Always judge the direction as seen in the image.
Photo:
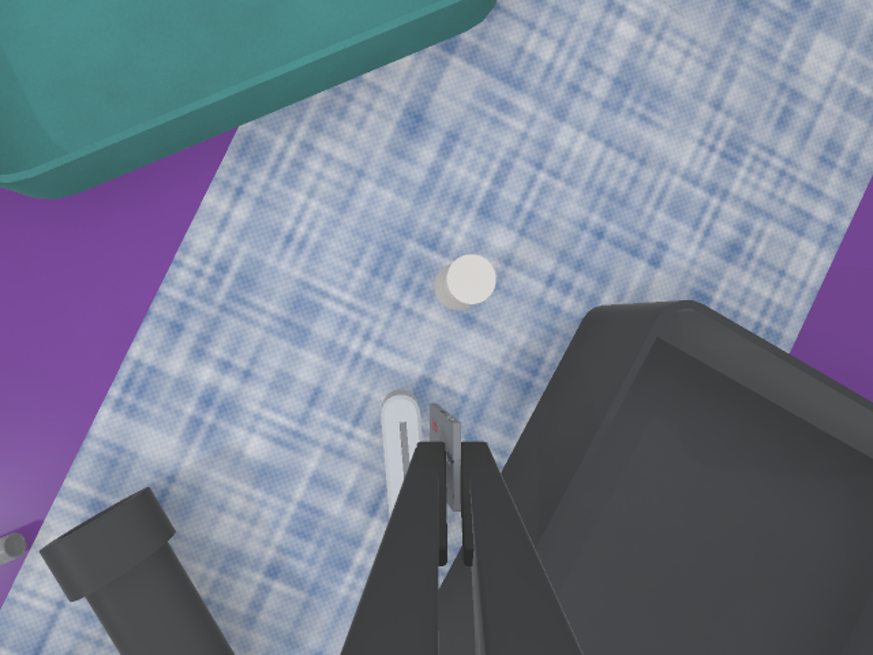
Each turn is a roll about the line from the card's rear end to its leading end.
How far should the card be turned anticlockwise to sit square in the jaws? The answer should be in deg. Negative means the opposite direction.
0
